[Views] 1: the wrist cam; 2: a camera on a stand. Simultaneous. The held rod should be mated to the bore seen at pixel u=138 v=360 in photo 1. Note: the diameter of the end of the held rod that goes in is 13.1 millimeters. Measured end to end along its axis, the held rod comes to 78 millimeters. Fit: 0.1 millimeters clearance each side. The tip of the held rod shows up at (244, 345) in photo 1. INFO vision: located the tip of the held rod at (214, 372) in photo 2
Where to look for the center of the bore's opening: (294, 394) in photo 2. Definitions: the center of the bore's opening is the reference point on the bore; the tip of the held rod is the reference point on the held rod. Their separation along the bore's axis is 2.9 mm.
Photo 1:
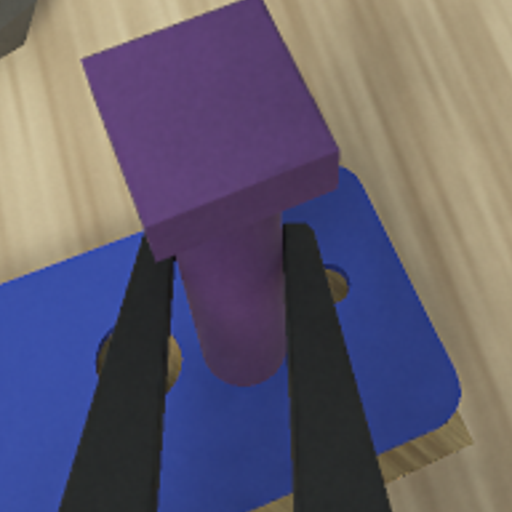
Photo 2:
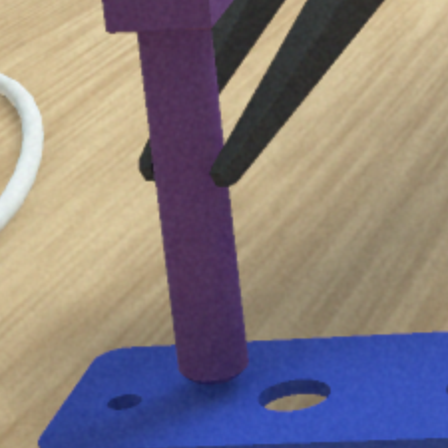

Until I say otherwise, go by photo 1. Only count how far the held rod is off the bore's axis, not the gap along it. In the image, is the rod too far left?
No
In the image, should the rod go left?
Yes
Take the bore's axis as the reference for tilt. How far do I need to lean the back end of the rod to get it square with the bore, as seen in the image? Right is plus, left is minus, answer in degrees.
4°
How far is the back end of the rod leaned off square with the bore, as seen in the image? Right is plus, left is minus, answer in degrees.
-4°
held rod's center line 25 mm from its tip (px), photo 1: (235, 290)
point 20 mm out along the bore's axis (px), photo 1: (129, 321)
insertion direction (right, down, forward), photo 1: [-0.01, 0.54, 0.84]
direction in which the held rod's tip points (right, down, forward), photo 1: [0.06, 0.55, 0.83]
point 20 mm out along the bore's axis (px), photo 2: (278, 291)
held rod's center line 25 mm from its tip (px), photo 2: (199, 247)
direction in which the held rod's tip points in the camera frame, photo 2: [0.11, 0.95, 0.28]
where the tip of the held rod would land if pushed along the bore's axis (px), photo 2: (216, 387)
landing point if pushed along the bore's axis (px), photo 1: (244, 350)
